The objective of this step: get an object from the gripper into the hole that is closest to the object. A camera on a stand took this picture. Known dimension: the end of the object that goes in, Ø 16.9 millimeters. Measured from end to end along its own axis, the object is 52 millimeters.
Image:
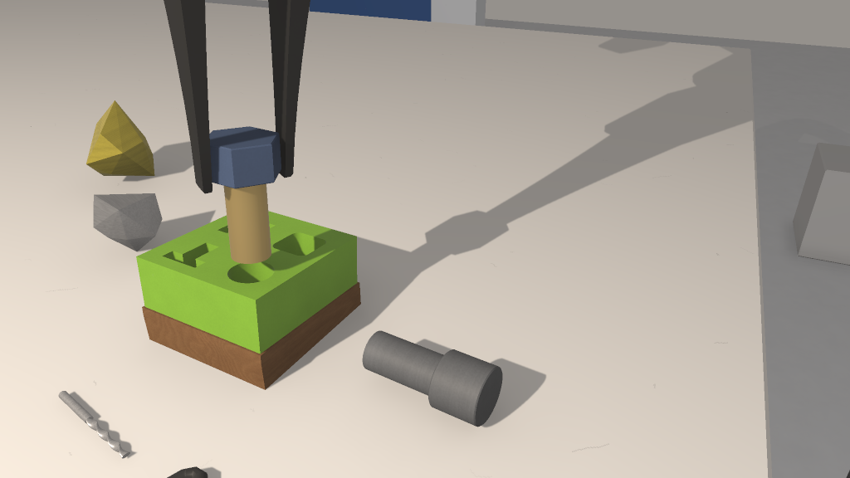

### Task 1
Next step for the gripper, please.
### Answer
It's lined up and straight, so slide it straight in.
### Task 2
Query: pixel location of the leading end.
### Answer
(251, 254)
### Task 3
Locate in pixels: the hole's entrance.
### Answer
(251, 271)
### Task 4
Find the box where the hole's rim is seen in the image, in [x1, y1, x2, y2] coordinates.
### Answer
[227, 261, 274, 283]
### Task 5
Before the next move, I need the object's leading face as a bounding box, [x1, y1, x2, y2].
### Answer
[231, 246, 271, 263]
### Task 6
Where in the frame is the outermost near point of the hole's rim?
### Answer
(252, 283)
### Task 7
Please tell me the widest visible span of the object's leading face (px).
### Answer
40 px
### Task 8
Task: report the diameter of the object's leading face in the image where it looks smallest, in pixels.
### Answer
17 px
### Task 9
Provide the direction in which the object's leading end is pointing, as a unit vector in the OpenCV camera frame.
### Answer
[-0.04, 0.90, 0.43]
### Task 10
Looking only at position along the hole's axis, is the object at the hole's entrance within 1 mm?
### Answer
No
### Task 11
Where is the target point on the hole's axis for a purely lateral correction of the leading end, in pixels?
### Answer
(249, 254)
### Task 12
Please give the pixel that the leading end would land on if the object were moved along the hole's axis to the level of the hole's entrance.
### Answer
(252, 272)
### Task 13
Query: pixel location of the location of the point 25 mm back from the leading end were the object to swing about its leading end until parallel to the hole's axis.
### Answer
(246, 200)
